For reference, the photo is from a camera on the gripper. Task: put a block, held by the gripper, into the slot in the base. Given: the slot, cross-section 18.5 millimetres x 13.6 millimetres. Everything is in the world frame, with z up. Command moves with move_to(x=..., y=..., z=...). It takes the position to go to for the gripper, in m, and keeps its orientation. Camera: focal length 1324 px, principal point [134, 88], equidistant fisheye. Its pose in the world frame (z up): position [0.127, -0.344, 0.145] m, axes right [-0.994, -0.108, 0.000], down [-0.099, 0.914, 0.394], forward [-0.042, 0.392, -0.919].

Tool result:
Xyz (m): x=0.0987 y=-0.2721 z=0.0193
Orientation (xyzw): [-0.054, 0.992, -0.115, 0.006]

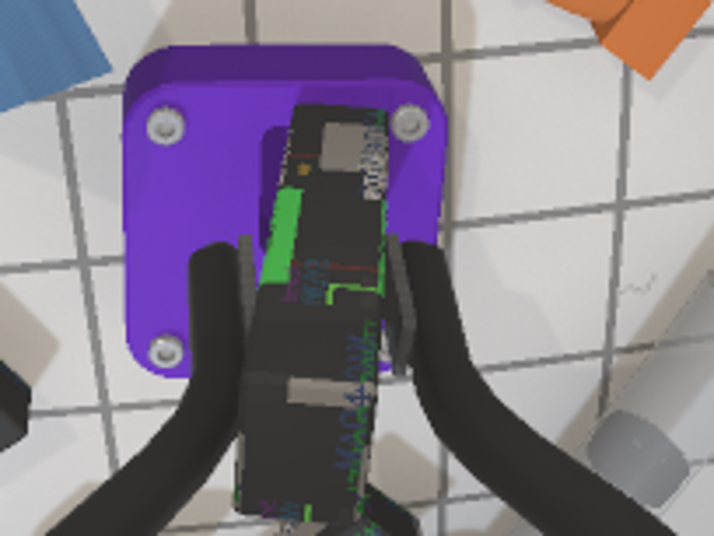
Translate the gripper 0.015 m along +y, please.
move_to(x=0.0987, y=-0.2571, z=0.0193)
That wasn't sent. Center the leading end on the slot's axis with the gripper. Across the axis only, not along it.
move_to(x=0.1010, y=-0.2674, z=0.0193)
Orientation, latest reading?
[-0.054, 0.992, -0.115, 0.006]
